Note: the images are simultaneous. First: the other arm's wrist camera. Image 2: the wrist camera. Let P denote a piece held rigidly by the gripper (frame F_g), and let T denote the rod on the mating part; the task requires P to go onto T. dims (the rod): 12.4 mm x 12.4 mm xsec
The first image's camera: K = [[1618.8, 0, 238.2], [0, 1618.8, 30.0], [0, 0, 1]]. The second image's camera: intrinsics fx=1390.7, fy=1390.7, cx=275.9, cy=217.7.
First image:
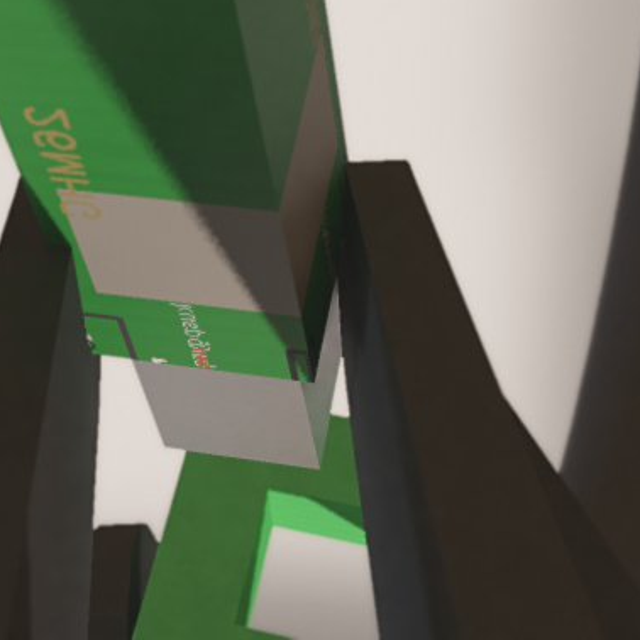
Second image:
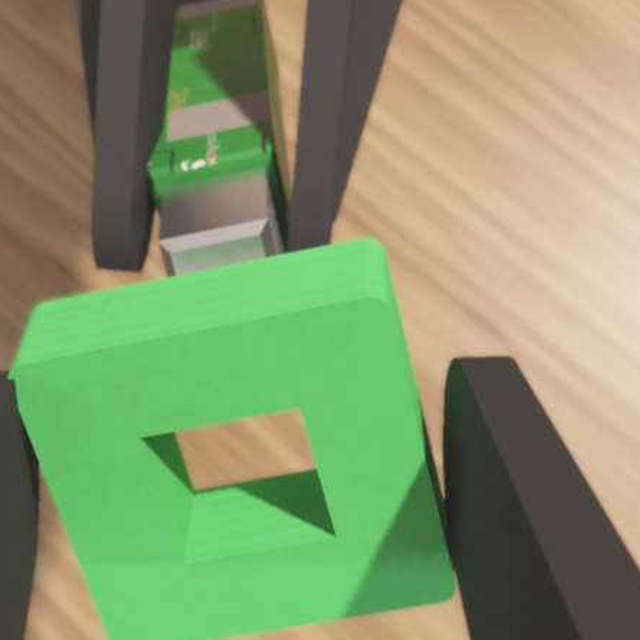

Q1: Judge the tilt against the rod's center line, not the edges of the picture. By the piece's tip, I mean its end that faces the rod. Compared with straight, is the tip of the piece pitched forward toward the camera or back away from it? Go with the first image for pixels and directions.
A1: The tip is pitched forward toward the camera.
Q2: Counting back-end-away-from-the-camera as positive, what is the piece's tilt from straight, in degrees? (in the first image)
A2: 3 degrees
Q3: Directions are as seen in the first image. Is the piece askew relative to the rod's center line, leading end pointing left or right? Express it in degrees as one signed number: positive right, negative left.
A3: 3
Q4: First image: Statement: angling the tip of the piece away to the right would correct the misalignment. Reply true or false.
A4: false
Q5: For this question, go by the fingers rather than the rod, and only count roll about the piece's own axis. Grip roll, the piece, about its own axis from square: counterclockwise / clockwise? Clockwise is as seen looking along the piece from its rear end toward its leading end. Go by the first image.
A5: Counterclockwise
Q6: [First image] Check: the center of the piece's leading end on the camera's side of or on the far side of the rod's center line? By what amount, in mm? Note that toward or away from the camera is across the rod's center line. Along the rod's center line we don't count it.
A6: Camera's side, 2.3 mm
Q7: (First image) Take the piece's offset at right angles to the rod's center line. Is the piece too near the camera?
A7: Yes
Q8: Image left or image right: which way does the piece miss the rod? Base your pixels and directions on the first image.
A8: Image right
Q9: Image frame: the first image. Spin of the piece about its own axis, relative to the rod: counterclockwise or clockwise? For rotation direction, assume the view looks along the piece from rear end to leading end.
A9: Counterclockwise
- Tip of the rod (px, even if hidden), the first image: [259, 393]
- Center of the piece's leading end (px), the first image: [321, 569]
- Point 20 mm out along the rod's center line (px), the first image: [287, 500]
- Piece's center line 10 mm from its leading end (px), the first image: [323, 605]
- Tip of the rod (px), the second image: [225, 283]
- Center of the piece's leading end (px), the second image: [246, 418]
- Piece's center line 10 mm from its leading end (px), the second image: [240, 487]
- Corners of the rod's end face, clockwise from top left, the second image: [169, 252], [260, 234], [278, 314], [191, 331]
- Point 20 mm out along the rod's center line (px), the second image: [225, 376]
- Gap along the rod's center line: 30.8 mm
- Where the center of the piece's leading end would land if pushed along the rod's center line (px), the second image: [241, 267]
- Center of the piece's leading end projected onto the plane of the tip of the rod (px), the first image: [282, 414]
